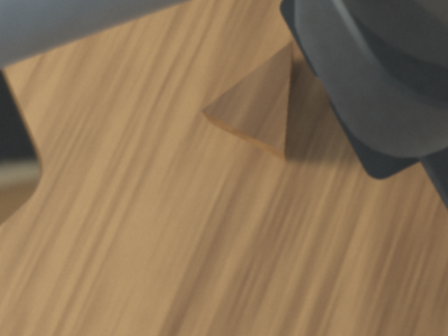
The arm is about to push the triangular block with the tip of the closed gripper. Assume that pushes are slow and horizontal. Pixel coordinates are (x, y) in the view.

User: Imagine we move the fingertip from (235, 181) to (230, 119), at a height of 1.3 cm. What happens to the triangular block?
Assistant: It slides, and turns clockwise by about 30° (seen from above).
